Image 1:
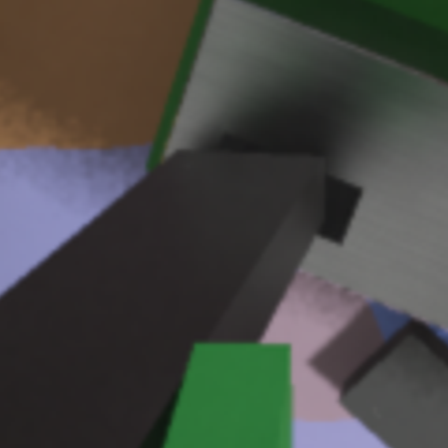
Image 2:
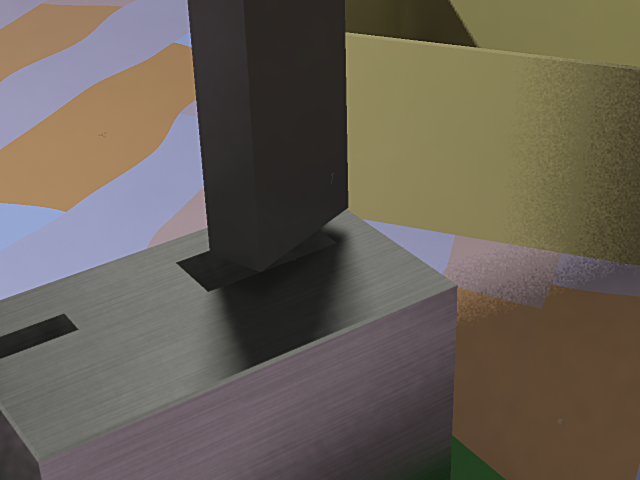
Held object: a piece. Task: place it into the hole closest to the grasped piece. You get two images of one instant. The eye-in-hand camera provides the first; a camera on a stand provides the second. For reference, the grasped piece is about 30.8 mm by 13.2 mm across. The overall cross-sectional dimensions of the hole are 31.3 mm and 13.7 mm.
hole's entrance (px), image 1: [283, 189]
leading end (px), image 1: [250, 184]
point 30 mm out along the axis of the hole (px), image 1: [247, 239]
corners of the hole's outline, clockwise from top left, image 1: [223, 131], [364, 188], [341, 246], [203, 190]
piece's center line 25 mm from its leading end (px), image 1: [217, 224]
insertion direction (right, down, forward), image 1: [0.10, -0.26, 0.96]
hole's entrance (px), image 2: [257, 252]
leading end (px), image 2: [281, 229]
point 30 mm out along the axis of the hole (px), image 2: [248, 122]
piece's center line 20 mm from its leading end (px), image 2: [276, 144]
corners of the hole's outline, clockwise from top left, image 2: [175, 262], [301, 217], [337, 243], [208, 292]
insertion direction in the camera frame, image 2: [0.03, 0.86, 0.52]
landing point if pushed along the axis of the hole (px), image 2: [281, 242]
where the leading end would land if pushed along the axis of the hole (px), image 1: [254, 179]
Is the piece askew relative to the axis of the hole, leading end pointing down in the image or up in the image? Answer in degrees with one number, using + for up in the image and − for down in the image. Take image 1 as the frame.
0
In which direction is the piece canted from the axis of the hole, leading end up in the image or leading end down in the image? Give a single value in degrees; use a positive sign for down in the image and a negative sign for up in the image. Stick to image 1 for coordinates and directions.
0
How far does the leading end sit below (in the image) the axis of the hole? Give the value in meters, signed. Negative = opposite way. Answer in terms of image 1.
-0.0020
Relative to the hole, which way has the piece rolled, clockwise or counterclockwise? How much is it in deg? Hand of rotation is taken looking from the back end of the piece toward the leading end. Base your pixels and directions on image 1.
20° counterclockwise
